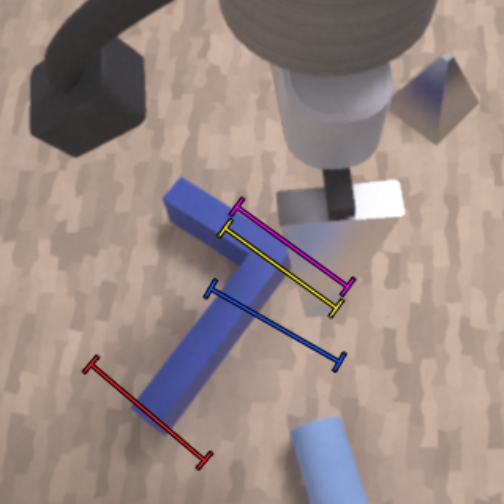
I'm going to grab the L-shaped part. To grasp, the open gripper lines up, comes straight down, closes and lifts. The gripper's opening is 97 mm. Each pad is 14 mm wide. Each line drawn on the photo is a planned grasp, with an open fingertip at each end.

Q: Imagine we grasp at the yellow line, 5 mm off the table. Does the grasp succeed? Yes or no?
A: No
